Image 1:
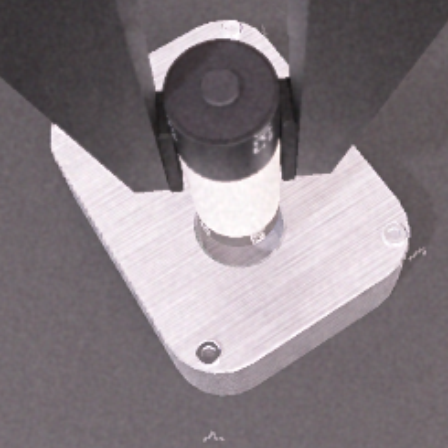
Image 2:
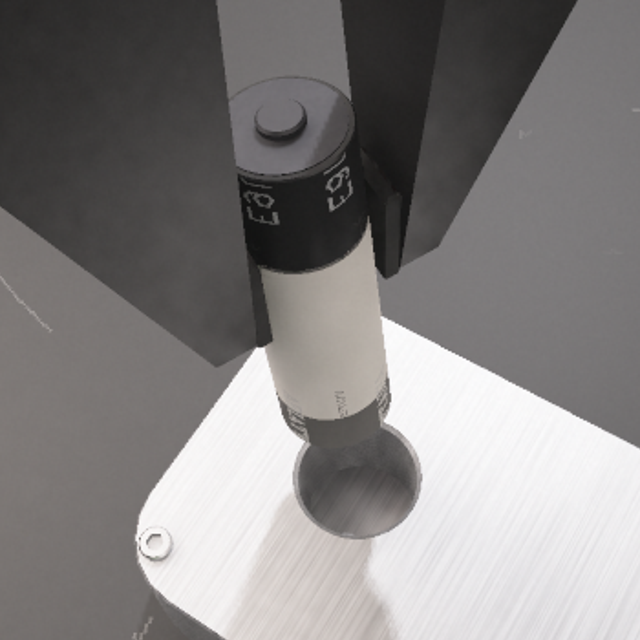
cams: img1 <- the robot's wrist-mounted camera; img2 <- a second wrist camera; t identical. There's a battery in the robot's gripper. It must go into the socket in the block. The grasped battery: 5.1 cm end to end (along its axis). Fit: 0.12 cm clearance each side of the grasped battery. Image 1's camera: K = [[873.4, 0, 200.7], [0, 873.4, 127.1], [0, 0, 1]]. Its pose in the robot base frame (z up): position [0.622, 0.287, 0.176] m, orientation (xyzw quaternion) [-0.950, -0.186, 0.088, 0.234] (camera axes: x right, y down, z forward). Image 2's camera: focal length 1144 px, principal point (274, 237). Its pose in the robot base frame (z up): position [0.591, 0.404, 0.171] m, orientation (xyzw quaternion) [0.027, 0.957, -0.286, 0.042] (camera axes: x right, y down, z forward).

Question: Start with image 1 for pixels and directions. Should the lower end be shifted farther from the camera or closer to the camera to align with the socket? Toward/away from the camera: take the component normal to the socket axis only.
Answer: farther
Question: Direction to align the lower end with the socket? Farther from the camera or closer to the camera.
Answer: farther
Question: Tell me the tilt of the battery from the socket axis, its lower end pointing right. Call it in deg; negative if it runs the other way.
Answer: 1
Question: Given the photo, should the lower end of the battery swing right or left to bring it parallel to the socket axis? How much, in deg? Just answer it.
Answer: left, 1 deg
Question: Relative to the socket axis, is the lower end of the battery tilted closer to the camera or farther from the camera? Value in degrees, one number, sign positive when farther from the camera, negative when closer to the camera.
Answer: 7
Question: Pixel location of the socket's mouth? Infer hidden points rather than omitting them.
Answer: (240, 223)
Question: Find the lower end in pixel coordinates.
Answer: (238, 207)
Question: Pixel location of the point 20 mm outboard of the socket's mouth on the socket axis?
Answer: (235, 179)
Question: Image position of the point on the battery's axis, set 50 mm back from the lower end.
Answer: (220, 89)
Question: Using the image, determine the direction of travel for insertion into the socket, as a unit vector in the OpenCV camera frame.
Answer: [0.08, 0.48, 0.88]
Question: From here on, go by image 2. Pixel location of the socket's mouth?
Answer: (357, 475)
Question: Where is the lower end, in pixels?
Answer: (335, 400)
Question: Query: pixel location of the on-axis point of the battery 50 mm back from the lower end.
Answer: (281, 124)
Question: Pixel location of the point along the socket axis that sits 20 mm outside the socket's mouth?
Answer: (351, 416)
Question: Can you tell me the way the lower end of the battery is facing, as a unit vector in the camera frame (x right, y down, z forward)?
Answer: [0.14, 0.63, 0.76]
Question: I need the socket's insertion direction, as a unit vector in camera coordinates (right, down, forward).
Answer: [0.10, 0.55, 0.83]
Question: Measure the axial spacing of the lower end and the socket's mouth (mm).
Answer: 17.2 mm
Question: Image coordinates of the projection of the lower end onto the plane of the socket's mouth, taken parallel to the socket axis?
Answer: (341, 452)
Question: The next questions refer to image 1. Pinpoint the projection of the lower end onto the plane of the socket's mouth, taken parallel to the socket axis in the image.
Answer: (242, 243)
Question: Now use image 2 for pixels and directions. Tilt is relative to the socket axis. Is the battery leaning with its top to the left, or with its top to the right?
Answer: Top to the left
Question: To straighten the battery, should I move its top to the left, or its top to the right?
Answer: Top to the right
